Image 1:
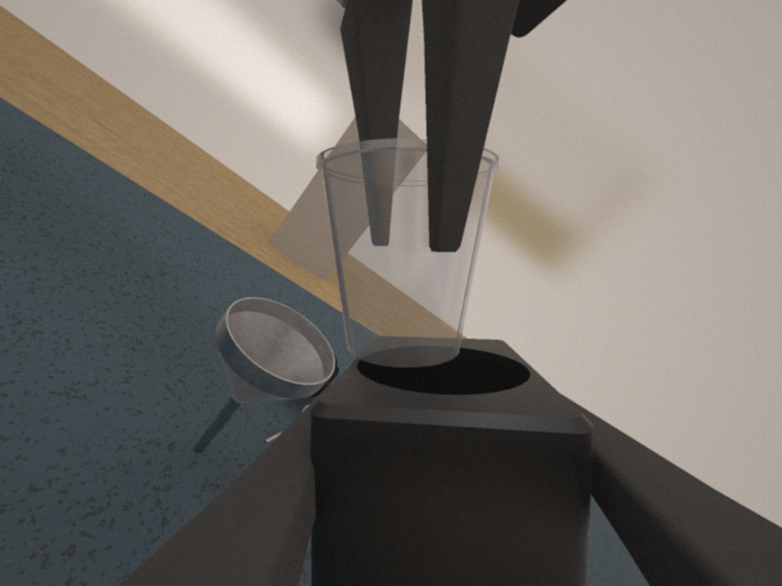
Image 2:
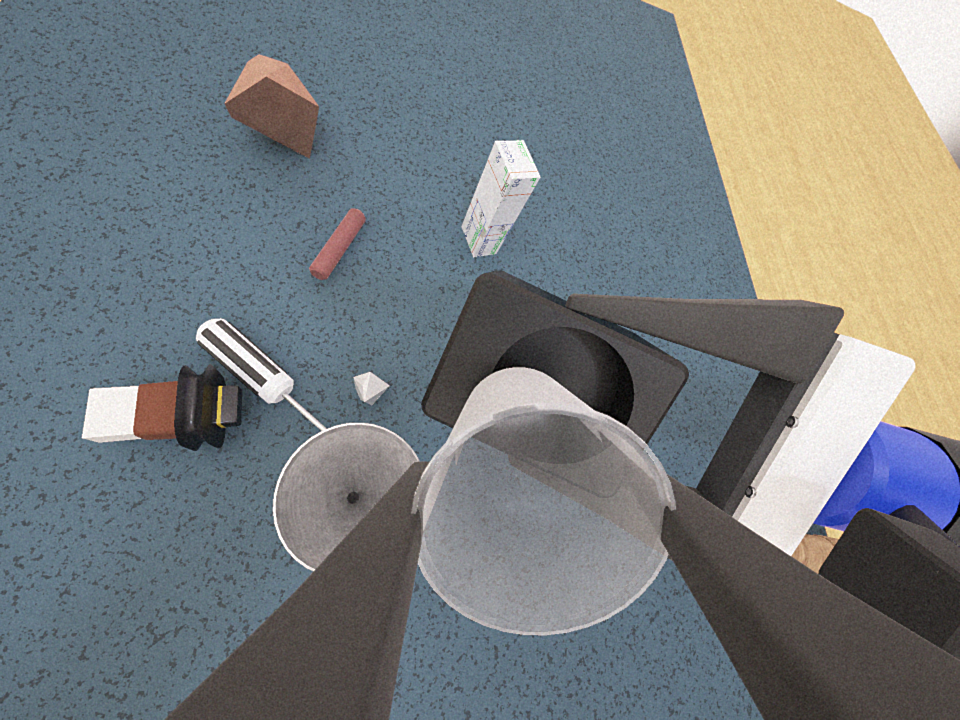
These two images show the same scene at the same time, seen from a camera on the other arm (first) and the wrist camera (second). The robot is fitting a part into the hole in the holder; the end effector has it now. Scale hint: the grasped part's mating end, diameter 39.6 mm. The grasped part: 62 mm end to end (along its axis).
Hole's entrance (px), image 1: (440, 364)
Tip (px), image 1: (403, 345)
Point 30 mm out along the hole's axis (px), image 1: (441, 270)
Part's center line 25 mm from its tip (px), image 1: (404, 276)
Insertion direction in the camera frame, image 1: [-0.01, 1.00, 0.05]
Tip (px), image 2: (517, 418)
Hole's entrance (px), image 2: (559, 398)
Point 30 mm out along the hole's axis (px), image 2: (568, 431)
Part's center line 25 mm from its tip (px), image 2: (524, 450)
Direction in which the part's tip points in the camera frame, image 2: [-0.01, -0.25, 0.97]
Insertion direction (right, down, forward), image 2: [0.10, -0.23, 0.97]
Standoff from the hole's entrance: 0.32 cm
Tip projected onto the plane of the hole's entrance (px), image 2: (517, 415)
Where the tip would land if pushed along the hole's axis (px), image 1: (403, 354)
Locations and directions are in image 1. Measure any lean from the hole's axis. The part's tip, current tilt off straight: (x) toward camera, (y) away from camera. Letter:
y
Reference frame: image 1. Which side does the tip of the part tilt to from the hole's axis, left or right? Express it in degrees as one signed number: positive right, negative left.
-1
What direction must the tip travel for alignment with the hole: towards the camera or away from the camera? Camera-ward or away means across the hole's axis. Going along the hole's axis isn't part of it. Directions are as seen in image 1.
Towards
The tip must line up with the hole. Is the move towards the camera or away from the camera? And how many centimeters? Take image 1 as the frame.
Towards, 1.14 cm
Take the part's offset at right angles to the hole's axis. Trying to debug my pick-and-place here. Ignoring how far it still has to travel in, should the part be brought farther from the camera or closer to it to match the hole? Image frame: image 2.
Closer
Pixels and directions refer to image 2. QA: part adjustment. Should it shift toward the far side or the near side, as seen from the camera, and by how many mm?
Near side, 5.3 mm
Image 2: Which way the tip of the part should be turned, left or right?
It should be turned to the right.
